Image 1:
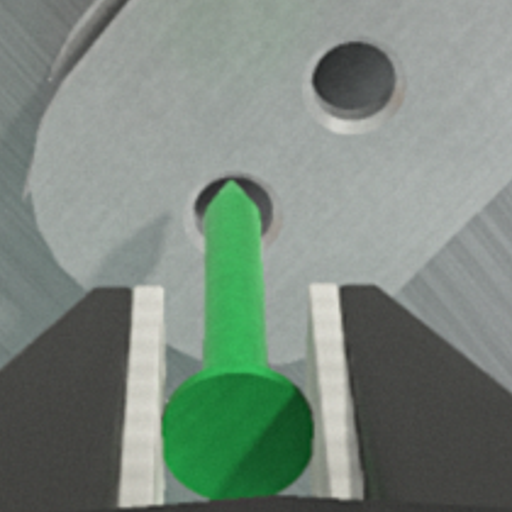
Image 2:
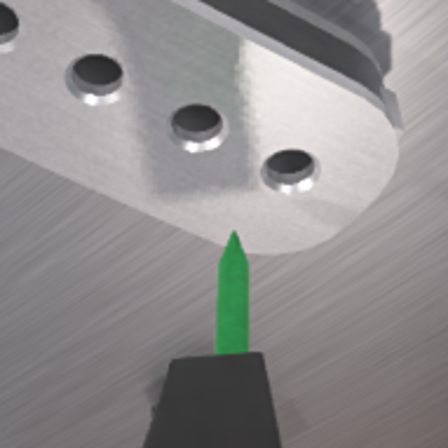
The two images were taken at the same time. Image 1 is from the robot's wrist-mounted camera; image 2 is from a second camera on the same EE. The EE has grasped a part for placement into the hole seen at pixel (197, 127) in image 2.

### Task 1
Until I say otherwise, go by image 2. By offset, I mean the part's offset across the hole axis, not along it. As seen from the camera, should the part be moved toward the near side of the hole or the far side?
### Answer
near
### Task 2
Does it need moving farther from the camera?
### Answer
No.
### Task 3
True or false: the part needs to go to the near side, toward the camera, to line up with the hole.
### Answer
True
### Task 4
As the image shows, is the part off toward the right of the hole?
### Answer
Yes
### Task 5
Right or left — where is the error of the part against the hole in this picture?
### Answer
Right
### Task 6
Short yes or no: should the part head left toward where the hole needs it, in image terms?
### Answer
Yes
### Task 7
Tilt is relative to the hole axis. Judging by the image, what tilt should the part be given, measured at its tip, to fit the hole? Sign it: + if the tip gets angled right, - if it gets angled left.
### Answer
-2.1°
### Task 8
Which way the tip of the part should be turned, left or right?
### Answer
It should be turned to the left.
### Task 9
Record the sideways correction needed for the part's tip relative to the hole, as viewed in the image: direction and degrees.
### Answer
Left, 2.1°
